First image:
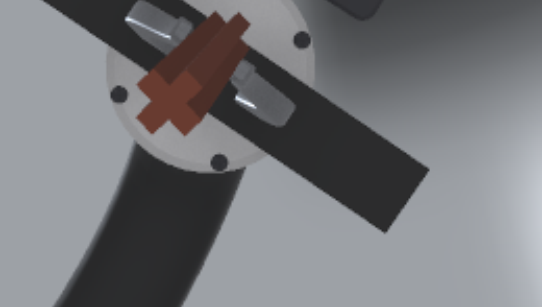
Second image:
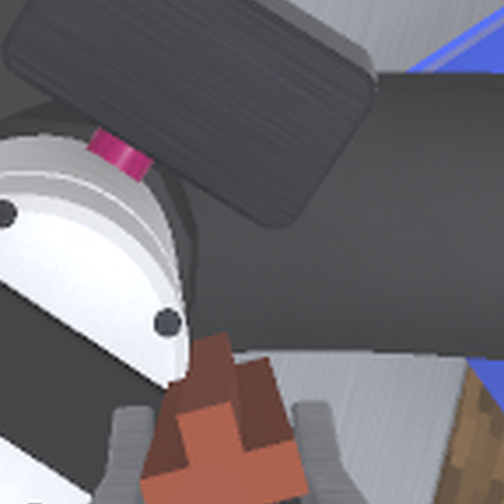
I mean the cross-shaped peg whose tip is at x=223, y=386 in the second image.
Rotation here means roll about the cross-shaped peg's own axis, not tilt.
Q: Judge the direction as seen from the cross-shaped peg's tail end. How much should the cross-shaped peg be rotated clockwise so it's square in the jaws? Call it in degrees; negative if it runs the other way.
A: 13
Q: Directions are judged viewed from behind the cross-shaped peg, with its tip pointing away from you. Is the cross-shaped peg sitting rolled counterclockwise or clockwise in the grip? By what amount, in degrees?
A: counterclockwise, 13°
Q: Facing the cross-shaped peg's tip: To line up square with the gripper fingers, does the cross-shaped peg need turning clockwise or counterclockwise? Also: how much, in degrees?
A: counterclockwise, 13°
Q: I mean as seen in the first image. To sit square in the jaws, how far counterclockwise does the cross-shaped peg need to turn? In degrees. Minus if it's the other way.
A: 13
